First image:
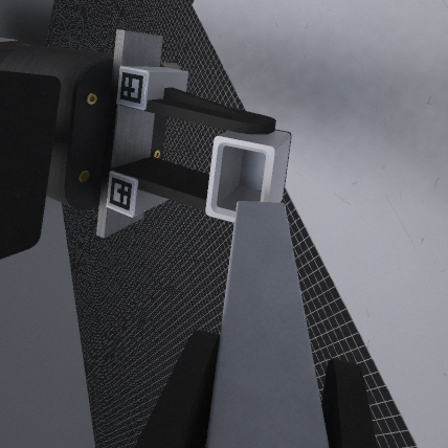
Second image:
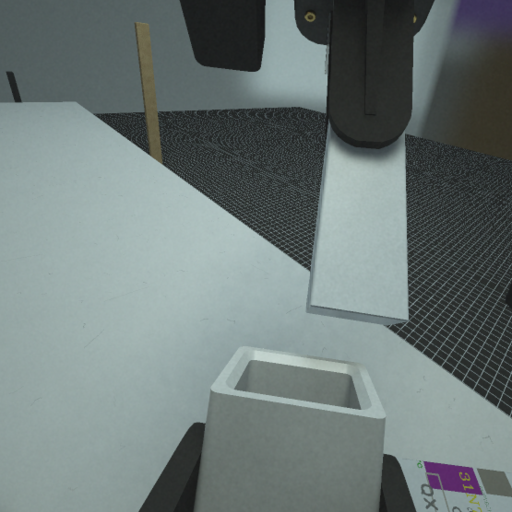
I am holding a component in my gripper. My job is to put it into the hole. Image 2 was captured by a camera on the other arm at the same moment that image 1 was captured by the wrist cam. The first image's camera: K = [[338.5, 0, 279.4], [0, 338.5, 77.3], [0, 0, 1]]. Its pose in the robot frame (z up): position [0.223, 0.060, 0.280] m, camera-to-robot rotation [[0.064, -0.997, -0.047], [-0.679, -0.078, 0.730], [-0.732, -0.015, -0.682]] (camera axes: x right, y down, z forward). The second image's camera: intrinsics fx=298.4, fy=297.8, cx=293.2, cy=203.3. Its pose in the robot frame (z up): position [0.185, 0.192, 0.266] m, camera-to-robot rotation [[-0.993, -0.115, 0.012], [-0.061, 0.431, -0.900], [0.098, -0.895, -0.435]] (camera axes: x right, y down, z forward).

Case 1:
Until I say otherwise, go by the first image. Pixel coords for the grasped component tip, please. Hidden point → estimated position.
(258, 234)
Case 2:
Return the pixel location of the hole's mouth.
(239, 182)
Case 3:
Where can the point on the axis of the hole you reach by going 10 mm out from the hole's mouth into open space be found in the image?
(228, 192)
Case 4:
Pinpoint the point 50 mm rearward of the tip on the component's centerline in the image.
(260, 396)
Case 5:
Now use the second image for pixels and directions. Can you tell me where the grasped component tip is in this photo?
(352, 316)
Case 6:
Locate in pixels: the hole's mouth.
(299, 375)
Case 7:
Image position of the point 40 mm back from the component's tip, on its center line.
(360, 175)
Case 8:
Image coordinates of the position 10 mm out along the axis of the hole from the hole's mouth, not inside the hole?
(304, 323)
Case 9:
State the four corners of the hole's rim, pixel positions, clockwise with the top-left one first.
(251, 352), (351, 367), (363, 405), (232, 384)
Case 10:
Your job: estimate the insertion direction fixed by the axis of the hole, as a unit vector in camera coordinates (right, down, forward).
[-0.12, 0.99, -0.13]
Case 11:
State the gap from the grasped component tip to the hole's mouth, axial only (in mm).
10.0 mm
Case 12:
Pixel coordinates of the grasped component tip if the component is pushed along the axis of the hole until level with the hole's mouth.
(348, 360)
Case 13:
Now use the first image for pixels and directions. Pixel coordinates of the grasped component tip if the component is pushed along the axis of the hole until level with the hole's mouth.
(267, 220)
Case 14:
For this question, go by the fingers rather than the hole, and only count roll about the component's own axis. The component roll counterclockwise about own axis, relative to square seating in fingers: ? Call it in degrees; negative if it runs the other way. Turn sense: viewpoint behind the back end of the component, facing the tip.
3
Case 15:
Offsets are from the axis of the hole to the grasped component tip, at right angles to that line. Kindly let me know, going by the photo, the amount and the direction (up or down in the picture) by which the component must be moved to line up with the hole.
Up, 12.6 mm
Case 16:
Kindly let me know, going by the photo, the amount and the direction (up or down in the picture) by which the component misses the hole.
Down, 12.6 mm
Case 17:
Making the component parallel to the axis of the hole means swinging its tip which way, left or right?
right
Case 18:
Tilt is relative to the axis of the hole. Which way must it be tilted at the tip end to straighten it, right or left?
right
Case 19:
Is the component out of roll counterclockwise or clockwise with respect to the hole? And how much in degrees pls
counterclockwise, 3°
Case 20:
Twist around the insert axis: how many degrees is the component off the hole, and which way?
3°, counterclockwise
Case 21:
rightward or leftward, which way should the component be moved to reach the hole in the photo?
leftward
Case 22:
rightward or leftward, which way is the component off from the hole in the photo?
rightward
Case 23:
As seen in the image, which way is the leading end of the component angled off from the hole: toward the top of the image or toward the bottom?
top
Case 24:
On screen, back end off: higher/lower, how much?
Lower, 3°
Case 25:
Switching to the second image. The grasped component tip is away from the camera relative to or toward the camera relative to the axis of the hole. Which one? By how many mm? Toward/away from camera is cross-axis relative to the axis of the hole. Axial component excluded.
away, 12.8 mm
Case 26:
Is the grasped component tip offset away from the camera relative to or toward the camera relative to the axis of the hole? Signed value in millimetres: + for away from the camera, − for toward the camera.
12.8
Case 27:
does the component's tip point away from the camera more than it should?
no
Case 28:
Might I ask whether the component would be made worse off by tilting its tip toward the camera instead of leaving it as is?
Yes
